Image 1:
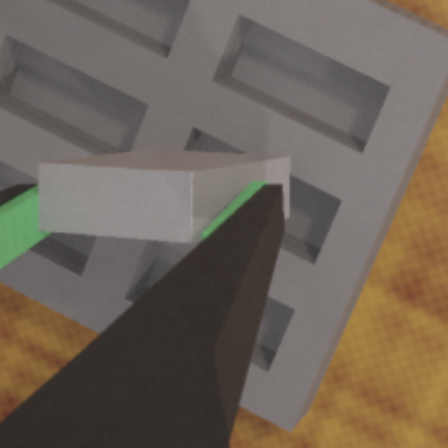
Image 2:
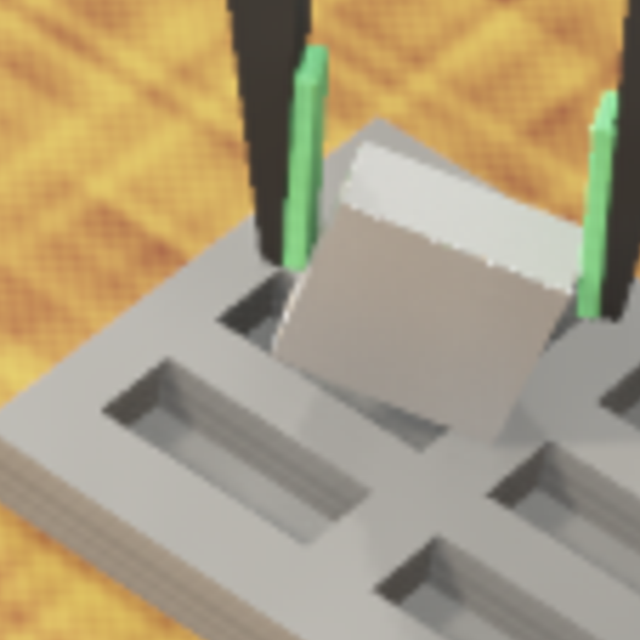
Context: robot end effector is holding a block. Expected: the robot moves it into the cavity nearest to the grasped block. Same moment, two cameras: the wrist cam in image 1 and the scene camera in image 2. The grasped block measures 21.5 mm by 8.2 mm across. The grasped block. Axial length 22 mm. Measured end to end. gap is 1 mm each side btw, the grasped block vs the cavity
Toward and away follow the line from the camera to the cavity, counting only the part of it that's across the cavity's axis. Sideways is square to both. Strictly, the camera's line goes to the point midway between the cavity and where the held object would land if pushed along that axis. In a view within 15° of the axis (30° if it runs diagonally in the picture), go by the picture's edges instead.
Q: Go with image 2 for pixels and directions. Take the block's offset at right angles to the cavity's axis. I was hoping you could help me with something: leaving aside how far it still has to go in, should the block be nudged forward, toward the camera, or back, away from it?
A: back

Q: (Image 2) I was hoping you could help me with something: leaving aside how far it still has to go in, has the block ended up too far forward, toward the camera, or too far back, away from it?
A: forward

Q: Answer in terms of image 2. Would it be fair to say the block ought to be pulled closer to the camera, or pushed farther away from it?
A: pushed

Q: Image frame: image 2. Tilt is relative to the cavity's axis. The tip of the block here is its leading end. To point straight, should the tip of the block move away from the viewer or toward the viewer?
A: toward

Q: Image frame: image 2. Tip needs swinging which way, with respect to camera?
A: Toward the camera.

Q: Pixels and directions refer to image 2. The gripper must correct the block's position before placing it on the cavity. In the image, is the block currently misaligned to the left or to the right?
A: To the right

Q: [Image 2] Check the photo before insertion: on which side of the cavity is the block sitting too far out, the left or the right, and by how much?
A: The right, 3.8 mm

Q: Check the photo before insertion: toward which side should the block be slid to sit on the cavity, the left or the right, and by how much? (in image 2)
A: The left, 3.8 mm

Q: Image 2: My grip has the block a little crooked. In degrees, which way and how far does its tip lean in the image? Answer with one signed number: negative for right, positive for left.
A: 8°

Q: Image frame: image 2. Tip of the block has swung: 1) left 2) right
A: 1

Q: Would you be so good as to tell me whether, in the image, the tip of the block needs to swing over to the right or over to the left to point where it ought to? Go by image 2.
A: It needs to swing 8° over to the right.

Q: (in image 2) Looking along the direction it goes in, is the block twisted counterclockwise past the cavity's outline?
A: Yes.
